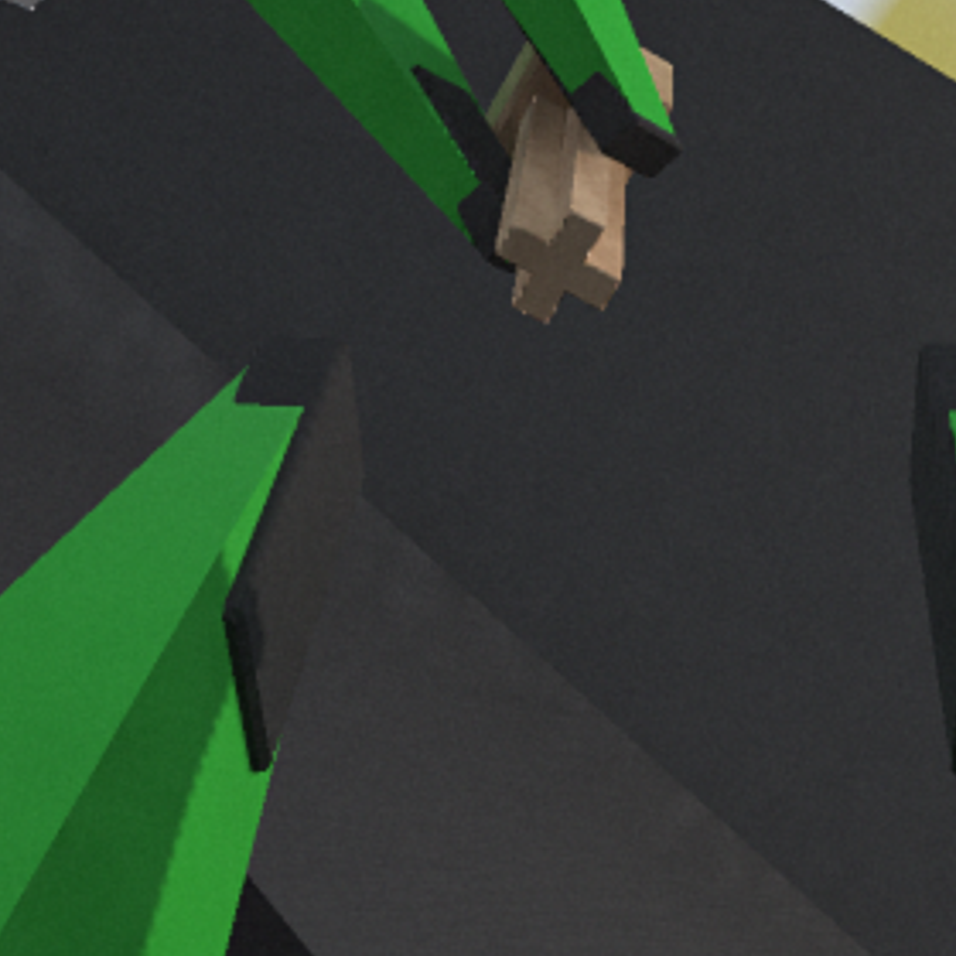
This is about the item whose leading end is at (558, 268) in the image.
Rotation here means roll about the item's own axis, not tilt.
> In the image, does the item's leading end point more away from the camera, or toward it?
Toward
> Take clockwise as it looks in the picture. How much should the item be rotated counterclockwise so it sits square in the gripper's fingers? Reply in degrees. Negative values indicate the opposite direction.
-15
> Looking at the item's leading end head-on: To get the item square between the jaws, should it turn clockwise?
Yes
